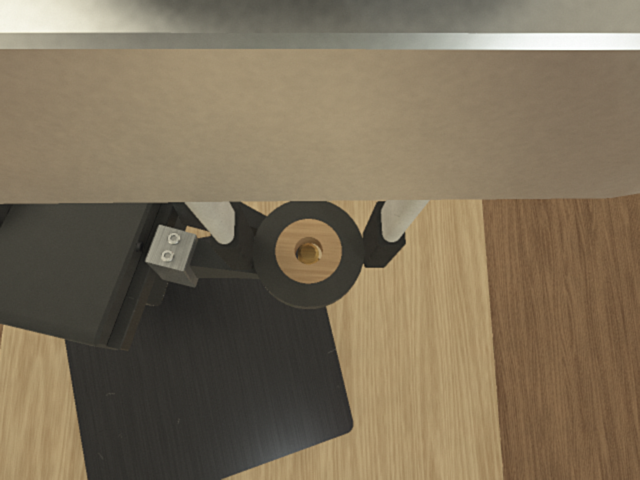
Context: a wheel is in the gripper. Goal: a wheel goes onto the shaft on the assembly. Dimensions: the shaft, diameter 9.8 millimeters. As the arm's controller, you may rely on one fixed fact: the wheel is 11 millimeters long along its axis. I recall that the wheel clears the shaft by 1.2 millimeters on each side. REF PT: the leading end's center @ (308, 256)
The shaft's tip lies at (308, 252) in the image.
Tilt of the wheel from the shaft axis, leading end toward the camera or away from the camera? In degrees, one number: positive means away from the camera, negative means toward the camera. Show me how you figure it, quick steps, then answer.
If it were straight, the wheel would be seen about 16° from end-on
It's seen about 13° from end-on
Its back end leans 16 - 13 = 3° toward the camera, so its leading end points away from the camera
Answer: 3

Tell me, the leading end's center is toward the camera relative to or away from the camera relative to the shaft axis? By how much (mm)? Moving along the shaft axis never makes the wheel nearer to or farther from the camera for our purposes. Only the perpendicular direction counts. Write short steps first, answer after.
Leading end at (308, 256), shaft at (308, 252)
Gap along the axis ≈ 2.2 mm
Pushed straight on, it lands at (308, 257)
Its miss has a component of 5.0 px toward the camera
Scale that way ≈ 2.11 px/mm
Offset = 5.0 / 2.11 = 2.4 mm
Answer: Toward, 2.4 mm

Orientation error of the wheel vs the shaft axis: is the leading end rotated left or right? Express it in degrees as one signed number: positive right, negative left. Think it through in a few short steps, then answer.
Leading end at (308, 256)
10 mm back along its center line: (308, 250)
If it were straight, that would be at (308, 249)
The difference has a component of 0.0 px left
At about 2.34 px/mm, that's 0.0 / 2.34 = 0.0 mm
Its back end leans asin(0.0 / 10) = 0° that way
Answer: 0
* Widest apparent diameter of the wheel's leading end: 106 px
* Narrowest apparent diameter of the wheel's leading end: 102 px
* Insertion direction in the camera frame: [-0.02, 0.31, 0.95]
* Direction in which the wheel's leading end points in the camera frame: [-0.02, 0.26, 0.97]
